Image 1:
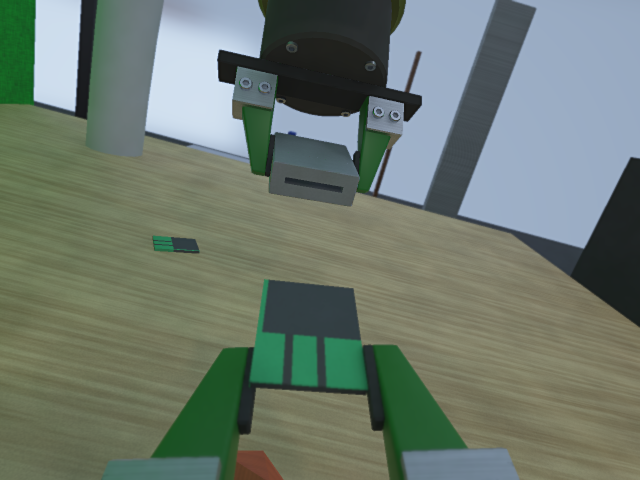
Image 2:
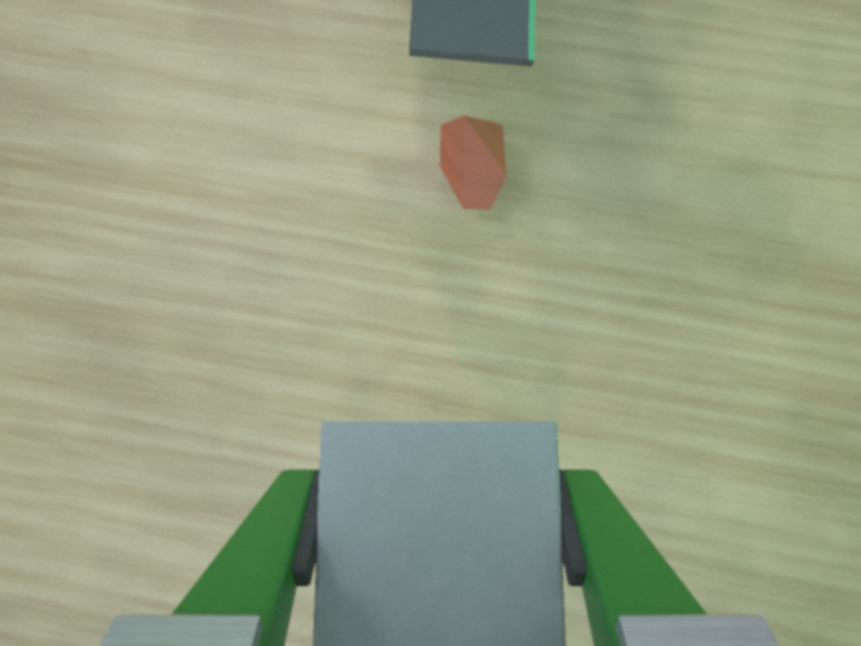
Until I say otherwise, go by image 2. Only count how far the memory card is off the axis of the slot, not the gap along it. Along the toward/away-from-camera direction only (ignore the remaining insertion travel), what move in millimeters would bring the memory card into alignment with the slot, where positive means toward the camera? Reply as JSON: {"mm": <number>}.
{"mm": 1.2}
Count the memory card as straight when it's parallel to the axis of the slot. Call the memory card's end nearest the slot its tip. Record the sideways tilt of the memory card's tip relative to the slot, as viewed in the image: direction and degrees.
Left, 3°
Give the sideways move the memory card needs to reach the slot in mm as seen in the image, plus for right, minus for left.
-6.1 mm
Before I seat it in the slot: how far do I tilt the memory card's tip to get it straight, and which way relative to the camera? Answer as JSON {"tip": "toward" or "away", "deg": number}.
{"tip": "away", "deg": 3}
